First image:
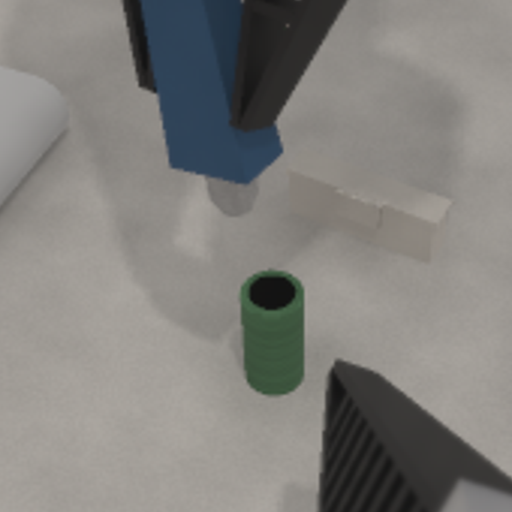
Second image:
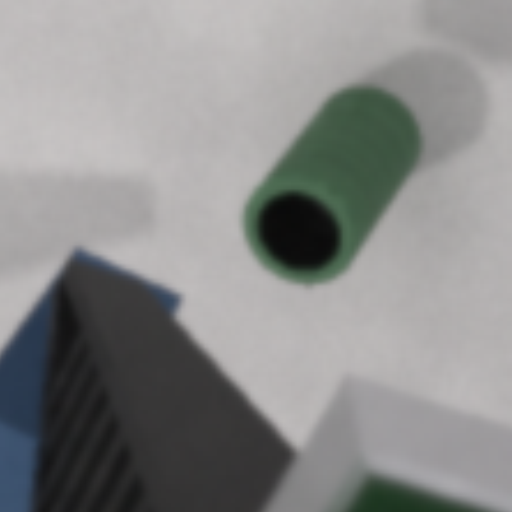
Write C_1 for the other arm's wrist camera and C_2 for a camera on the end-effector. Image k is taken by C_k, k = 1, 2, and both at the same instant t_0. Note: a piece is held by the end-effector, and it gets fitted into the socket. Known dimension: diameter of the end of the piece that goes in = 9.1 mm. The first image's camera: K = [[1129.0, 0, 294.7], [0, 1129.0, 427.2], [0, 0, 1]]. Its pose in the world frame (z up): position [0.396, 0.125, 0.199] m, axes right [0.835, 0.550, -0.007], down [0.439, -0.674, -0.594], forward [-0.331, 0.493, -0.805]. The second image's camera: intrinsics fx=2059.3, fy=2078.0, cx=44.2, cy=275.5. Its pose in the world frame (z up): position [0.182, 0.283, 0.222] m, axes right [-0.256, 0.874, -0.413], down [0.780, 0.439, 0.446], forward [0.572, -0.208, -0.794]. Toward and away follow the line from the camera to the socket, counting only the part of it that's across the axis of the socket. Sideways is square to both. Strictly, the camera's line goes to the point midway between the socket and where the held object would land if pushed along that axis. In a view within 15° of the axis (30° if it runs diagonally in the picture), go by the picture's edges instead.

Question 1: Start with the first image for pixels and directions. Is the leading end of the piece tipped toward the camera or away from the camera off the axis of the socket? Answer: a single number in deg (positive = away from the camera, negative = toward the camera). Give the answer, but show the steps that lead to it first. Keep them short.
Leading end at x=237, y=207
30 mm back along its center line: x=202, y=52
If it were straight, that would be at x=228, y=67
The difference has a component of 20.8 px away from the camera
At about 3.74 px/mm, that's 20.8 / 3.74 = 5.6 mm
Its back end leans asin(5.6 / 30) = 11° that way, so its leading end points toward the camera
Answer: -11

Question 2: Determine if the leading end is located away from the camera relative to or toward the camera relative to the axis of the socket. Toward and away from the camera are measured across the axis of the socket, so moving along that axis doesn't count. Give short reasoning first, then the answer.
The first image: leading end at x=237, y=207, socket at x=272, y=292
The second image: leading end at x=124, y=317, socket at x=298, y=232
Let g be the gap along the axis, d the offset away from the first image's camera, and s the offset to the right in the first image
s ≈ -5.9 mm
In the first image it looks 15.5 mm out along the axis: 0.69 g + 0.73 d + 0.01 s = 15.5
In the second image it looks 17.0 mm out along the axis: 0.53 g - 0.63 d + 0.56 s = 17.0
Solving: g = 30.0 mm, d = -7.0 mm
Answer: toward
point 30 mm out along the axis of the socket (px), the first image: x=268, y=181
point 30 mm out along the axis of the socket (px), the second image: x=203, y=362
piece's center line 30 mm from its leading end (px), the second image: x=37, y=424
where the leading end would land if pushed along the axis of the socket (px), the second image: x=227, y=192
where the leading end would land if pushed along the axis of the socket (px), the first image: x=244, y=318

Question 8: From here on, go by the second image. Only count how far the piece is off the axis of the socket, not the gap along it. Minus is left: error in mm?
-9.0 mm

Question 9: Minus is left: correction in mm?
9.0 mm
